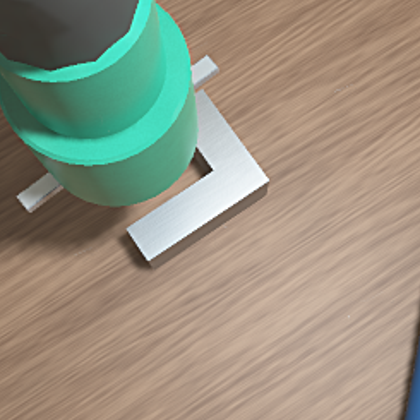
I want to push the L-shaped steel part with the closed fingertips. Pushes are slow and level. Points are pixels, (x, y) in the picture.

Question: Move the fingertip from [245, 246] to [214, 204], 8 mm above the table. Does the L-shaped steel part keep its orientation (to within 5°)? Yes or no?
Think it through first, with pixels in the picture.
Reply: In the picture, it goes mostly up.
The center of mass is at [202, 185].
The push's line passes through the center of mass.
Pushing up, through the center of mass, slides it with almost no turn.
Answer: Yes
